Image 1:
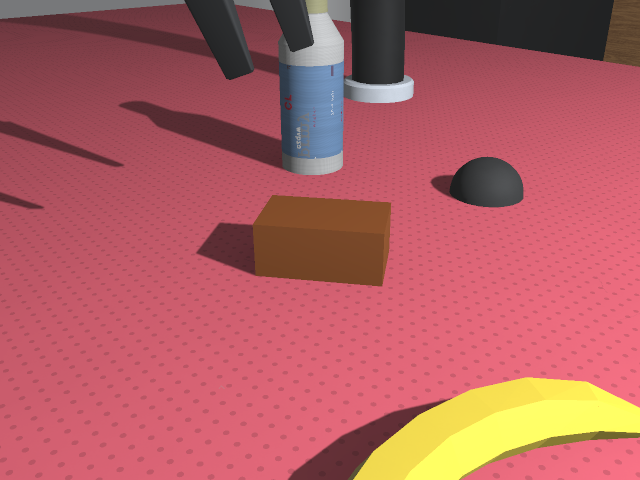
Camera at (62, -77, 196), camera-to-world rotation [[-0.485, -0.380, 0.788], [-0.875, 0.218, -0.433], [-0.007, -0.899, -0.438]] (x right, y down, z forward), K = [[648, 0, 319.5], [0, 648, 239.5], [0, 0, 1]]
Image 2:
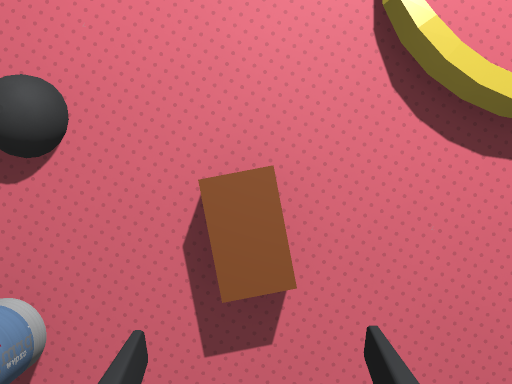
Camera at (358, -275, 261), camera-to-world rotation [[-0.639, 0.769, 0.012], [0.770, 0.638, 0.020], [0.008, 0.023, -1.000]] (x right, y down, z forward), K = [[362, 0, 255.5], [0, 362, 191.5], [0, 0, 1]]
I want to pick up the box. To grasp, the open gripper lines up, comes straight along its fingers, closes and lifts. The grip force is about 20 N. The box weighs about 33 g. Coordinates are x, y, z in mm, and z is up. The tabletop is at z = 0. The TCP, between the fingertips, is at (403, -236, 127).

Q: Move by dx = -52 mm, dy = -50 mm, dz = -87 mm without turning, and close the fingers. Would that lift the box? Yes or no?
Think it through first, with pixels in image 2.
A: Open fingertips: (178, 163) and (312, 161)
Their height above the table: 39 mm
Way in: clear.
Between the pads: nothing. They close 2 mm short of it.
Answer: No
